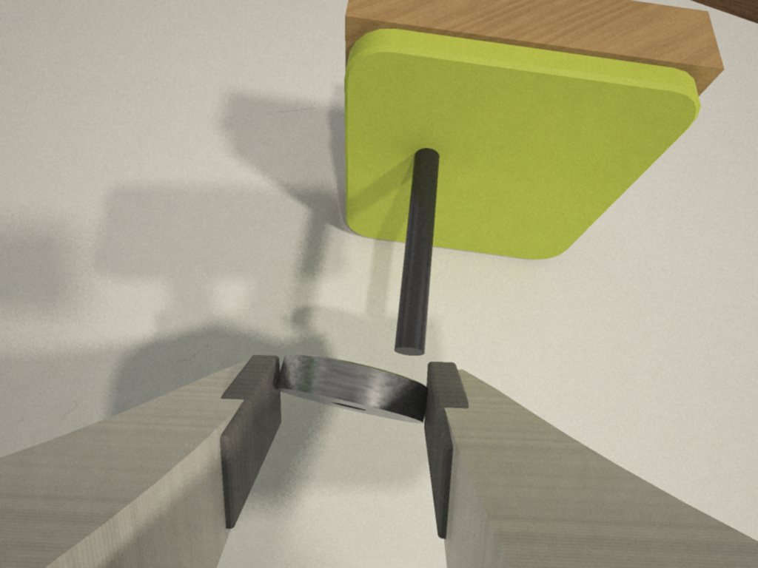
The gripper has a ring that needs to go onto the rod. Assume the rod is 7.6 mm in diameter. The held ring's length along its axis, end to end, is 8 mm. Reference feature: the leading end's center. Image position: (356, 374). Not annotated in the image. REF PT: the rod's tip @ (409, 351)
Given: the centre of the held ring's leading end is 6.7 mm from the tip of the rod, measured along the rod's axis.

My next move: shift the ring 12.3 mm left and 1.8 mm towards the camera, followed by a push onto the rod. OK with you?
No. That move goes the wrong way. Swing the ring's tail end 6° right and 4° towards the camera, pivoting on its leading end. Shift the ring 12.3 mm right and 1.8 mm towards the camera. Then slide it straight on.
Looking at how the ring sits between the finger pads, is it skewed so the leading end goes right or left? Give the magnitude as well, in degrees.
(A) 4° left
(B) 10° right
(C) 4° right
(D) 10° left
B
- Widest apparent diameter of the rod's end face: 31 px
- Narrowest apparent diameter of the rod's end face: 8 px
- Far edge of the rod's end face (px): (408, 355)
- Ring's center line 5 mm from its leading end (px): (351, 394)
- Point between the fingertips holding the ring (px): (353, 393)
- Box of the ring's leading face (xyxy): [284, 353, 429, 391]
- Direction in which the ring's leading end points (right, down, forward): [0.21, -0.92, 0.33]
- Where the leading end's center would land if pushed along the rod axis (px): (360, 347)
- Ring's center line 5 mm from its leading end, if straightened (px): (353, 394)
